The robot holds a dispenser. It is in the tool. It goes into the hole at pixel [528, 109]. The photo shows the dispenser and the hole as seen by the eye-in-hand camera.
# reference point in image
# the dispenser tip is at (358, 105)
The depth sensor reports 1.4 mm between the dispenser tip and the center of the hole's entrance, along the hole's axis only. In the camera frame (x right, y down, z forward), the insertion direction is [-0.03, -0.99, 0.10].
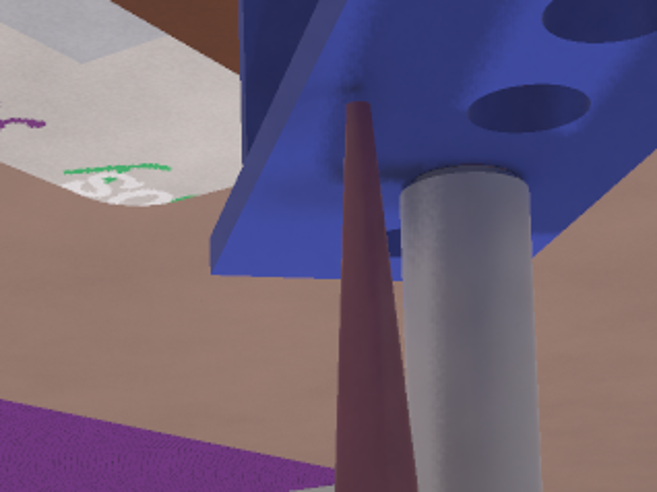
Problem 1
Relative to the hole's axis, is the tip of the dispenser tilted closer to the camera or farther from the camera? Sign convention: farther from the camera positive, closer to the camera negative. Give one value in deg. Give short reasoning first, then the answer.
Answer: Tip at (358, 105)
20 mm back along its center line: (370, 357)
If it were straight, that would be at (366, 354)
The difference has a component of 3.7 px farther from the camera
At about 3.16 px/mm, that's 3.7 / 3.16 = 1.2 mm
Its rear end leans asin(1.2 / 20) = 3° that way, so its tip points closer to the camera
So: -3

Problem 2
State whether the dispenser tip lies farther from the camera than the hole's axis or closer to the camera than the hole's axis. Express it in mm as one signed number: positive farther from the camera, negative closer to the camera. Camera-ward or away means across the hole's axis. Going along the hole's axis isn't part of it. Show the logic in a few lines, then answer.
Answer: Tip at (358, 105), hole at (528, 109)
Gap along the axis ≈ 1.4 mm
Pushed straight in, it lands at (357, 87)
Its miss has a component of 33.6 px closer to the camera
Scale that way ≈ 4.97 px/mm
Offset = 33.6 / 4.97 = 6.8 mm
So: -6.8

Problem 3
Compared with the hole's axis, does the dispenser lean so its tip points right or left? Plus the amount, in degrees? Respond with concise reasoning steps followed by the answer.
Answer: Tip at (358, 105)
20 mm back along its center line: (370, 357)
If it were straight, that would be at (366, 354)
The difference has a component of 2.8 px right
At about 12.85 px/mm, that's 2.8 / 12.85 = 0.2 mm
Its rear end leans asin(0.2 / 20) = 1° that way, so its tip points left
So: left, 1°
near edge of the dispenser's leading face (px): (357, 101)
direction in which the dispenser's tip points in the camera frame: [-0.04, -1.00, 0.04]
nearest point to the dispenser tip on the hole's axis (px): (529, 126)
